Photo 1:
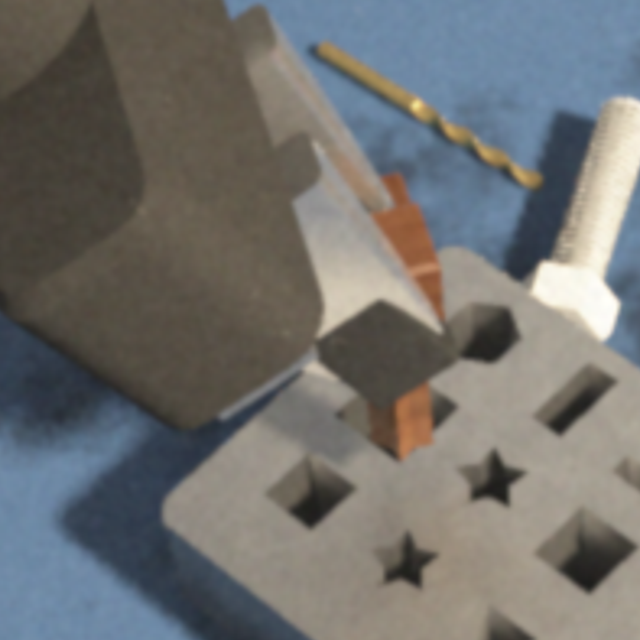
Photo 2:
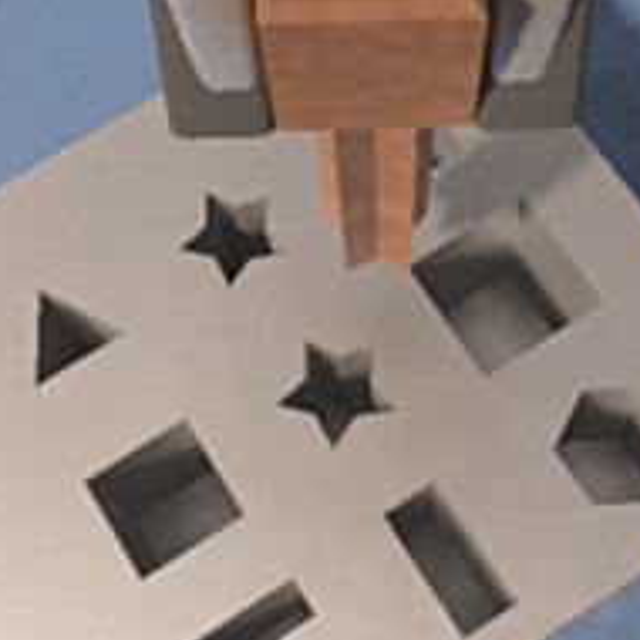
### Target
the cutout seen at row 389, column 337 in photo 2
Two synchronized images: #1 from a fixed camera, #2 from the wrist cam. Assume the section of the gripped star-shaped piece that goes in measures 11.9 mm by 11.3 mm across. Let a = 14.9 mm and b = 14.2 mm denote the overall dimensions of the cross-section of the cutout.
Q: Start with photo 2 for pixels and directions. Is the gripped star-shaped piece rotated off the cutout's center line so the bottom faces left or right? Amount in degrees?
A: 1.6° left

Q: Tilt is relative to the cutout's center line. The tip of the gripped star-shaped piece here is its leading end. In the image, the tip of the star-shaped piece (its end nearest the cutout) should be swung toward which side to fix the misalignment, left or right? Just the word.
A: right

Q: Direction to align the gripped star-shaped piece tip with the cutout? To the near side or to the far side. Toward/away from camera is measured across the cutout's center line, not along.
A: Near side

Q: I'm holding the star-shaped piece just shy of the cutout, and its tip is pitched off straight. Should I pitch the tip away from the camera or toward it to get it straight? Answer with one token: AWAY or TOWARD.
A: TOWARD

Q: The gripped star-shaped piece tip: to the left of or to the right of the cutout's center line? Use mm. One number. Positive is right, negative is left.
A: 8.0
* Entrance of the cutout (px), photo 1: (490, 479)
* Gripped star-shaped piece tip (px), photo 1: (402, 436)
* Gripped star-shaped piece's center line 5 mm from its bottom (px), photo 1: (401, 420)
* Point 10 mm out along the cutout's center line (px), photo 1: (488, 450)
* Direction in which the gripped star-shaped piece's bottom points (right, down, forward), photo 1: [0.04, 0.49, 0.87]
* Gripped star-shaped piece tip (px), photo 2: (377, 229)
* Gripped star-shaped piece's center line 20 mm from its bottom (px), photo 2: (375, 151)
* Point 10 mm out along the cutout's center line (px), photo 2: (330, 364)
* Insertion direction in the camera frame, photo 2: [0.05, 0.29, 0.96]
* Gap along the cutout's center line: 13.5 mm
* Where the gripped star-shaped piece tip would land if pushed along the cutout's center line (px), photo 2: (381, 273)
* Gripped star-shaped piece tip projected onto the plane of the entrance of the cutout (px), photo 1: (407, 475)
